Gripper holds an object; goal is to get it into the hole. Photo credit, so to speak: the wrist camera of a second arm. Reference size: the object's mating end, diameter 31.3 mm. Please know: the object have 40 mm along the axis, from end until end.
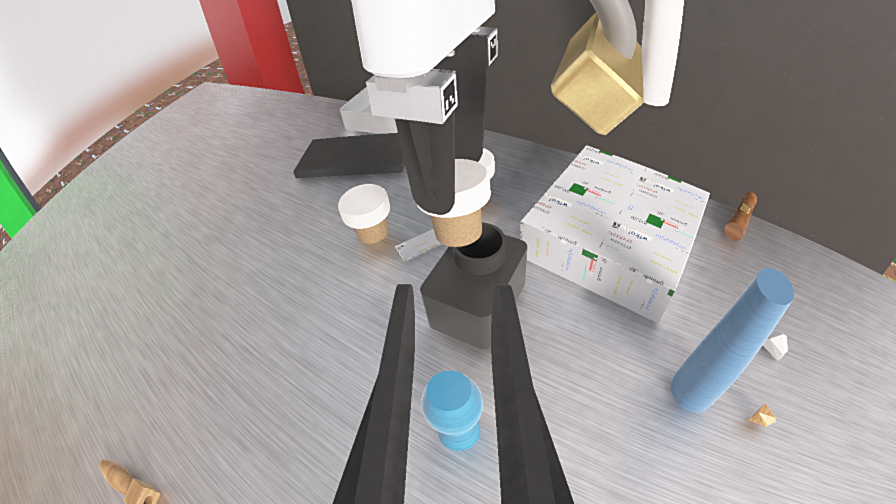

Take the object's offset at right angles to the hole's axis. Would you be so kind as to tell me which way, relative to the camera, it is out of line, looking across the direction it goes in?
Toward the camera
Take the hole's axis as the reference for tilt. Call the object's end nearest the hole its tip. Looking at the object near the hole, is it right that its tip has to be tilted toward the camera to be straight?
No
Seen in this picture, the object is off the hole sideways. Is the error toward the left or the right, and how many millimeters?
Toward the left, 13 mm
